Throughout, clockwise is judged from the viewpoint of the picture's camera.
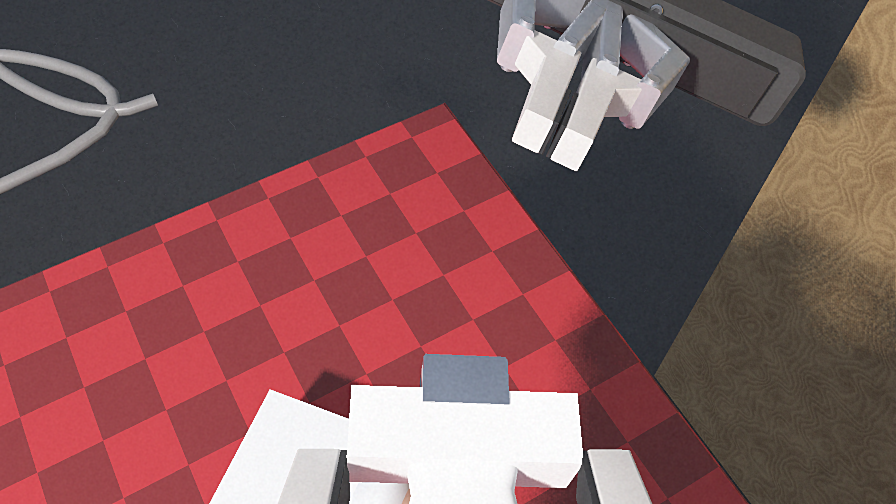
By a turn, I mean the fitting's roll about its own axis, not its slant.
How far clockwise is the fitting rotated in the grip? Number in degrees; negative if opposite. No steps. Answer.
5
